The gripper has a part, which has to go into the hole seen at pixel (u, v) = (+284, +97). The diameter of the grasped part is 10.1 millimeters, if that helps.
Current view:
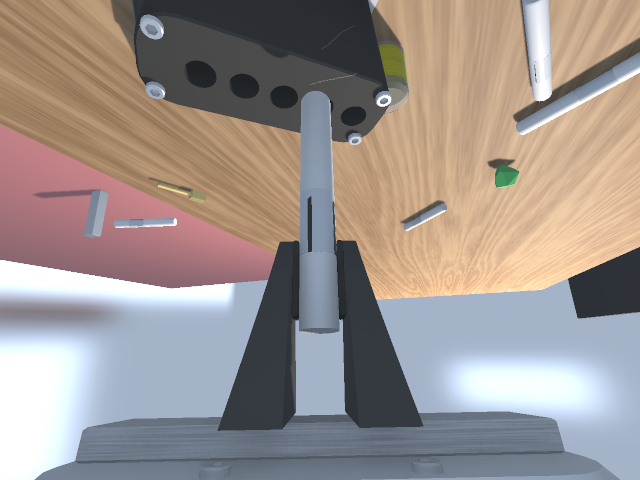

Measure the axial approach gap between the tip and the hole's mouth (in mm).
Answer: 10

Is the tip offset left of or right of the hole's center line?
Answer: Right

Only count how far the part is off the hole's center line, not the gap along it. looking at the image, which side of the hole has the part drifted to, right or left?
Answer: right

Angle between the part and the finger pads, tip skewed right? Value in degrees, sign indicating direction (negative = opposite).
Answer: 0.0

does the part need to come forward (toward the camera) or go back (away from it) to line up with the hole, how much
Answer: back, 7 mm

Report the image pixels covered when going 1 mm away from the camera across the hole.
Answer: 2.2

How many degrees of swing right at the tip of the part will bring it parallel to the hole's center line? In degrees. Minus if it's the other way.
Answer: -3.4

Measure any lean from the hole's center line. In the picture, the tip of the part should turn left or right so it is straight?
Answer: left

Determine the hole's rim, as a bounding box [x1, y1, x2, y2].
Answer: [269, 85, 298, 108]

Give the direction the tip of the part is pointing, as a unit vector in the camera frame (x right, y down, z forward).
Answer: [-0.02, -0.91, 0.41]

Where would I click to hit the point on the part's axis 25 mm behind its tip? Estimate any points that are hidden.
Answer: (316, 160)

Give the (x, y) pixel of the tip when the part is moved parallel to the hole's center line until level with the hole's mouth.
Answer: (313, 80)

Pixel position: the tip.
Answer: (315, 101)

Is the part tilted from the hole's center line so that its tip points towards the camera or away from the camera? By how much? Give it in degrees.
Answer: 0.1 degrees towards

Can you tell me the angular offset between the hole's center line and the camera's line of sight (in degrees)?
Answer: 41.7
